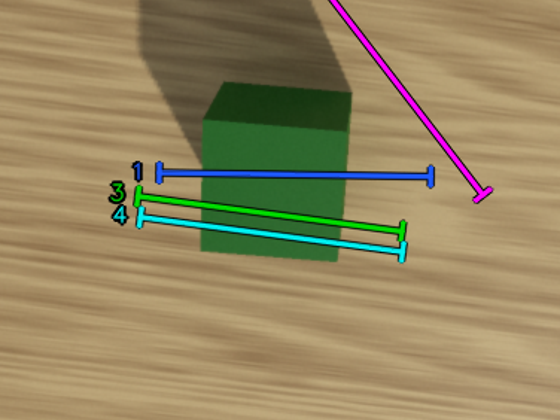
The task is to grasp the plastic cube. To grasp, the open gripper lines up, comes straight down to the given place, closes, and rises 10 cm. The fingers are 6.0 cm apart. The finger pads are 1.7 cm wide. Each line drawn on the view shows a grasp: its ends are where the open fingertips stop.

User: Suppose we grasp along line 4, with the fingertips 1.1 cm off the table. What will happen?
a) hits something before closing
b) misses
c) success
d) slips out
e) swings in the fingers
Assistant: c
